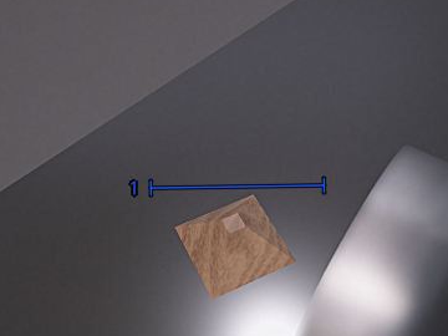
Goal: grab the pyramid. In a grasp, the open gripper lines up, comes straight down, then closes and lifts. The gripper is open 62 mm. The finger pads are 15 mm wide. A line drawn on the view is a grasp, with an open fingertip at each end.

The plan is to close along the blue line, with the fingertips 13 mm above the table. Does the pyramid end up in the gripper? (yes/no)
no
